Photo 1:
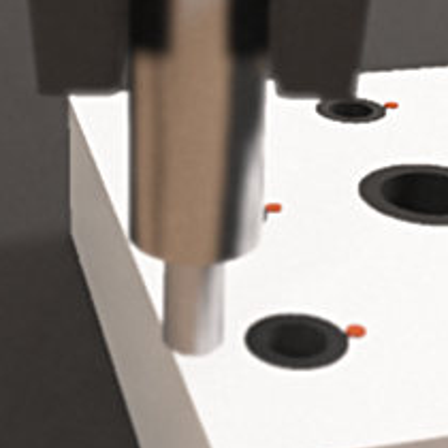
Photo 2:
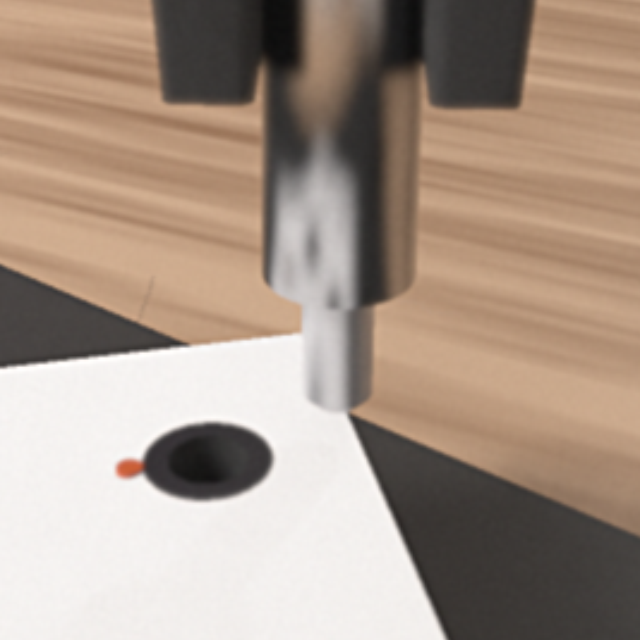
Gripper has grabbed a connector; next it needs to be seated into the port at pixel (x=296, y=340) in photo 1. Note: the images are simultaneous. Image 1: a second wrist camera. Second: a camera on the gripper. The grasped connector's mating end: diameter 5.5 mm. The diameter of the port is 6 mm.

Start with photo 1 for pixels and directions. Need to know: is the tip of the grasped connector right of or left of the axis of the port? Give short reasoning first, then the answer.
Leading end at (193, 345), port at (296, 340)
Gap along the axis ≈ 2.3 mm
Pushed straight in, it lands at (192, 368)
Its miss has a component of 102.5 px left
Scale that way ≈ 11.11 px/mm
Offset = 102.5 / 11.11 = 9.2 mm
Answer: left
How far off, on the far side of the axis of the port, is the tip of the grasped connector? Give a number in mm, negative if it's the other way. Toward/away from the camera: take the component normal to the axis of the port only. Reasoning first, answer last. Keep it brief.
Photo 1: leading end at (193, 345), port at (296, 340)
Photo 2: leading end at (336, 398), port at (207, 460)
Let g be the gap along the axis, d the offset away from photo 1's camera, and s the offset to the right in photo 1
s ≈ -9.2 mm
In photo 1 it looks -1.0 mm out along the axis: 0.85 g + 0.53 d + 0.02 s = -1.0
In photo 2 it looks 4.0 mm out along the axis: 0.82 g - 0.57 d + 0.09 s = 4.0
Solving: g = 2.3 mm, d = -5.2 mm
Answer: -5.2
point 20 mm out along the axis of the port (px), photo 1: (304, 139)
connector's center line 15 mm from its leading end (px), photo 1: (195, 189)
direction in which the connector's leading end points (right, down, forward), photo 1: [-0.02, 0.96, 0.28]
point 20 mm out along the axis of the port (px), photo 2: (204, 215)
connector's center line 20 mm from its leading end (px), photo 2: (340, 159)
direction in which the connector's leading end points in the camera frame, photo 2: [-0.02, 0.96, 0.28]
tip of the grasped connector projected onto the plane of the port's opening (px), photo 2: (336, 424)
